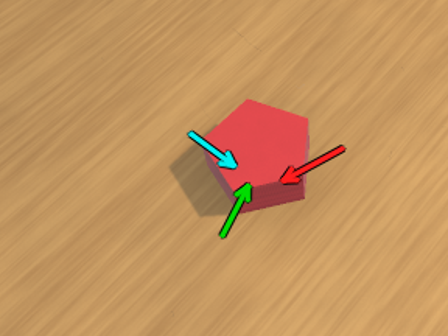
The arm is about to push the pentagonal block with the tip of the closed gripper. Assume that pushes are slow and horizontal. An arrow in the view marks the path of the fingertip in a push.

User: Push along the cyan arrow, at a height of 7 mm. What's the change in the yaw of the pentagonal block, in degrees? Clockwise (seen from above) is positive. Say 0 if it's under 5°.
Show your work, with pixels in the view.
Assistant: The push goes from (190, 133) to (233, 165).
In the view, it goes mostly right.
The center of mass is at (260, 156). Projected to the push's height, it's at (261, 162).
The push's line passes below the center of mass.
Pushing right, below the center of mass, turns it counterclockwise.
Answer: -31
